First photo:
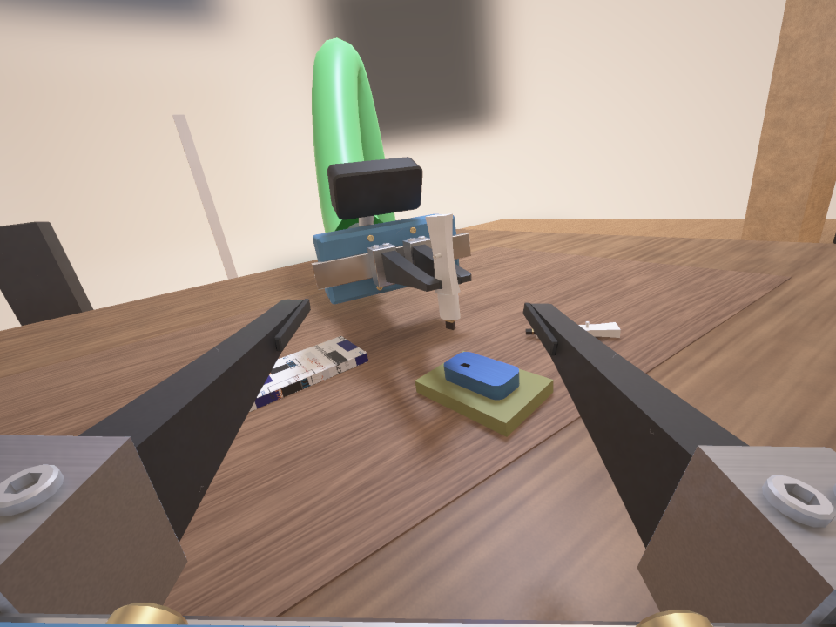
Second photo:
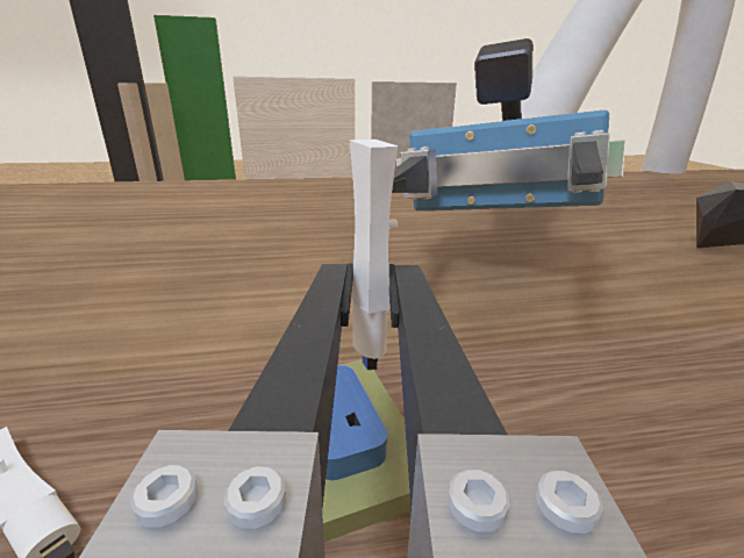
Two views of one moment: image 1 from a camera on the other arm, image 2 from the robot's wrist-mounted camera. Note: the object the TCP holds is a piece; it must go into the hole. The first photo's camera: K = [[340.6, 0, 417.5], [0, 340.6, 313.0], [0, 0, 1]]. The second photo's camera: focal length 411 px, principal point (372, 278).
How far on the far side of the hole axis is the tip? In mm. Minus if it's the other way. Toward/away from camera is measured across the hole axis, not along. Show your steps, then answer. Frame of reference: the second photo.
The second photo: tip at (369, 365), hole at (352, 419)
The first photo: tip at (451, 328), hole at (465, 365)
Let g be the gap along the axis, d the offset away from the second photo's camera, and s the offset to the right in the second photo
s ≈ 5.1 mm
In the second photo it looks 15.2 mm out along the axis: 0.72 g + 0.7 d - 0.02 s = 15.2
In the first photo it looks 21.4 mm out along the axis: 0.87 g - 0.44 d - 0.23 s = 21.4
Solving: g = 24.3 mm, d = -3.2 mm
So: -3.2
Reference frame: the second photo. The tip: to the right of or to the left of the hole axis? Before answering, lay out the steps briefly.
Tip at (369, 365), hole at (352, 419)
Gap along the axis ≈ 24.4 mm
Pushed straight in, it lands at (368, 426)
Its miss has a component of 15.6 px right
Scale that way ≈ 3.06 px/mm
Offset = 15.6 / 3.06 = 5.1 mm
So: right
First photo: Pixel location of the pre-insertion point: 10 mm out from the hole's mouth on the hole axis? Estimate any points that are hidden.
(464, 350)
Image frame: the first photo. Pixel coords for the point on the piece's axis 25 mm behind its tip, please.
(446, 287)
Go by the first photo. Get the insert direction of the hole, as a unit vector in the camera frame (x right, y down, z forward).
[0.14, 0.93, 0.34]
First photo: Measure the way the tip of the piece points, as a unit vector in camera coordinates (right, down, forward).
[0.14, 0.93, 0.34]
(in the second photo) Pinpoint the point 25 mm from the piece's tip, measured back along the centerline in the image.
(370, 290)
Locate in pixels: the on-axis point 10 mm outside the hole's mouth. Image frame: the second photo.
(352, 396)
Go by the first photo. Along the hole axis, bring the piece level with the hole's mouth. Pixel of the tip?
(455, 365)
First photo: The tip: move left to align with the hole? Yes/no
no
